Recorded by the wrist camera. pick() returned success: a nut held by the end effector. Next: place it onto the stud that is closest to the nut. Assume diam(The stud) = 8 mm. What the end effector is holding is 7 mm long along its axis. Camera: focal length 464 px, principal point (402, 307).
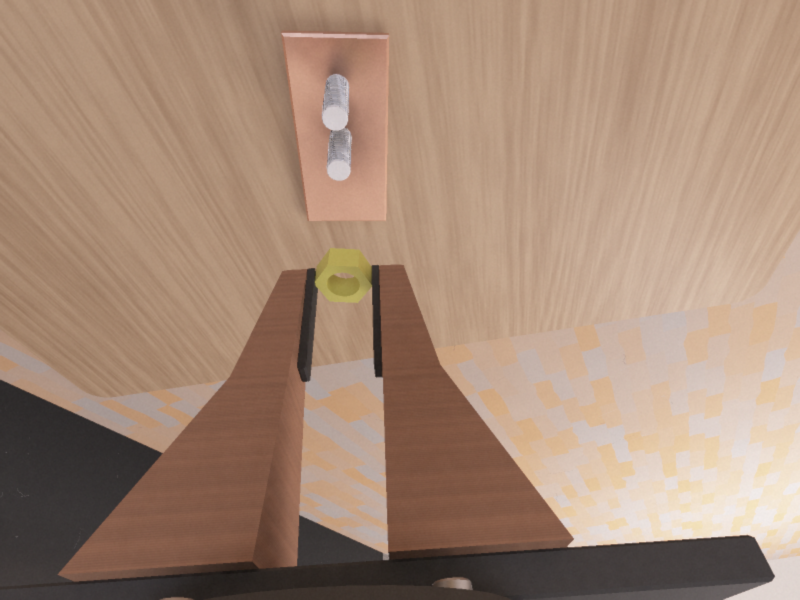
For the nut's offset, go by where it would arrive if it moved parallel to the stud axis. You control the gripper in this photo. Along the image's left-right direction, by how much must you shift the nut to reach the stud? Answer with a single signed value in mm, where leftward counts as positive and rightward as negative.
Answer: +3.2 mm

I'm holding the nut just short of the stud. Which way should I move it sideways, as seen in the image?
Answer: Left.
